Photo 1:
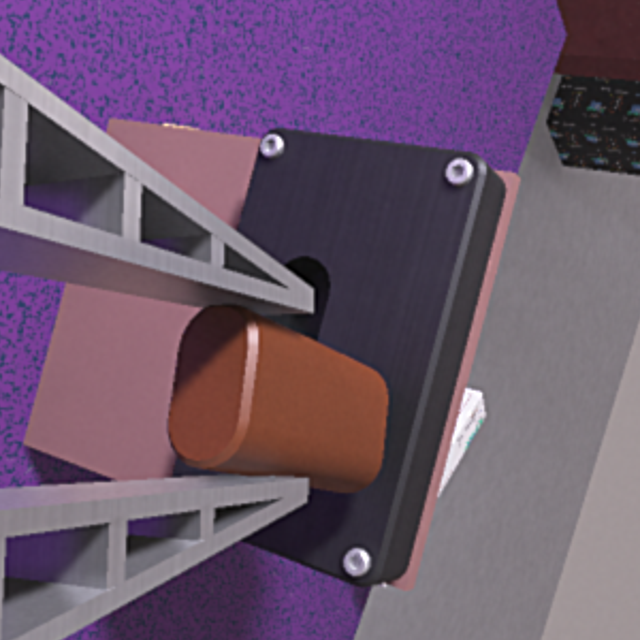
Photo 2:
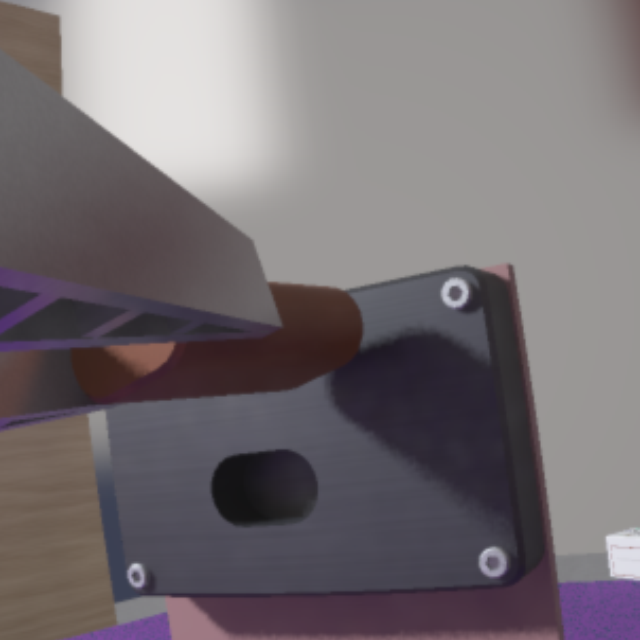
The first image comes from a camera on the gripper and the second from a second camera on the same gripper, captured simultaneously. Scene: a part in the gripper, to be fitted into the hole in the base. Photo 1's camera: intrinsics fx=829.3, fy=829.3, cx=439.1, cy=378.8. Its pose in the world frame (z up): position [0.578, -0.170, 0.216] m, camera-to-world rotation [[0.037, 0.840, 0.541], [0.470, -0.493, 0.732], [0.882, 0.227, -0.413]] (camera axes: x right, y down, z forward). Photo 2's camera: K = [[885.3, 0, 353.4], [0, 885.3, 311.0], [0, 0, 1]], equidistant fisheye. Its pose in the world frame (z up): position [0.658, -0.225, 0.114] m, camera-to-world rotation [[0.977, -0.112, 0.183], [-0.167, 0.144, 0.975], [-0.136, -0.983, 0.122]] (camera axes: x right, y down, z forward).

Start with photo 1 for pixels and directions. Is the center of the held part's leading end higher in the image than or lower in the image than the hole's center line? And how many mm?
22.0 mm lower

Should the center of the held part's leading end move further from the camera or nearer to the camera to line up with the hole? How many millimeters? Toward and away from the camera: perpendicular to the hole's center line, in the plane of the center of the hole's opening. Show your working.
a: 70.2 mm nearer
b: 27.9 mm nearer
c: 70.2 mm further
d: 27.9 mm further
Photo 1: tip at [354, 429], hole at [294, 312]
Photo 2: tip at [308, 339], hole at [262, 489]
Let g be the gap along the axis, d the offset away from photo 1's camera, and s the offset downward in photo 1
s ≈ 22.0 mm
In photo 1 it looks -19.2 mm out along the axis: 0.58 g + 0.81 d - 0.08 s = -19.2
In photo 2 it looks -25.9 mm across the axis (down is positive): 1.0 d + 0.09 s = -25.9
Solving: g = 8.9 mm, d = -27.9 mm
Answer: d

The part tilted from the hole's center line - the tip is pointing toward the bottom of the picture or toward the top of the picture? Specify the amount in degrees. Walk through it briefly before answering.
Tip at [354, 429]
30 mm back along its center line: [274, 403]
If it were straight, that would be at [271, 419]
The difference has a component of 16.4 px toward the top of the picture
At about 5.65 px/mm, that's 16.4 / 5.65 = 2.9 mm
Its tail end leans asin(2.9 / 30) = 6° that way, so its tip points toward the bottom of the picture
Answer: 6° down

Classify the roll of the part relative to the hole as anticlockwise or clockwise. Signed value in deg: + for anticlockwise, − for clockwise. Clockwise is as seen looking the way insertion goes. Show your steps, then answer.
Across its tip, its midline runs from [348, 487] to [360, 372]
Matched to the hole, that would run from [336, 485] to [371, 373]
So it's rolled about 13° anticlockwise
Answer: 13
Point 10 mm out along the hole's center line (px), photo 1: [269, 304]
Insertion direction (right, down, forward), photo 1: [0.40, 0.11, 0.91]
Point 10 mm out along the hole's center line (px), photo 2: [235, 495]
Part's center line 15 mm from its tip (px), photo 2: [260, 339]
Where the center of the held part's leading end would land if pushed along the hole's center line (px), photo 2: [331, 340]
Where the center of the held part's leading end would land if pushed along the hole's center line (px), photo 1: [374, 431]
